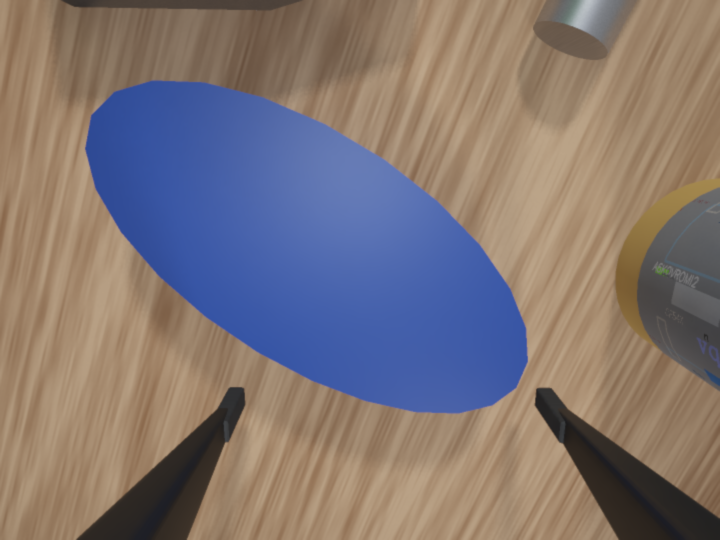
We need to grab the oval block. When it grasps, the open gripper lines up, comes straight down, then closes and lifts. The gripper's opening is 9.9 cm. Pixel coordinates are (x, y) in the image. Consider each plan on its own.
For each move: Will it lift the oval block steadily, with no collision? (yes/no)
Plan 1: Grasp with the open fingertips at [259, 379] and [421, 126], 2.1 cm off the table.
yes
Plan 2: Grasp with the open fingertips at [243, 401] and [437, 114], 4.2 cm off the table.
no
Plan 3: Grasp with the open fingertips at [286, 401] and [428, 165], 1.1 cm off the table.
yes
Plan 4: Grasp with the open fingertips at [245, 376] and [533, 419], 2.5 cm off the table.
no
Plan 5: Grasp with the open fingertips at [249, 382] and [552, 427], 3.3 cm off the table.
no
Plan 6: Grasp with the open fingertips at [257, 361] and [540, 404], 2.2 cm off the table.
no
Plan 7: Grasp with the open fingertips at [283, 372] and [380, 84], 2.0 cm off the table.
yes
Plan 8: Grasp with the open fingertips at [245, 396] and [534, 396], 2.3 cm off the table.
no
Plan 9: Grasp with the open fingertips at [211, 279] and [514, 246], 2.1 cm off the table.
no
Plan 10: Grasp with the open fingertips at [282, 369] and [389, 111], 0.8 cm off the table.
yes
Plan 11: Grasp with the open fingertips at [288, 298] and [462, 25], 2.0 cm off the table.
no
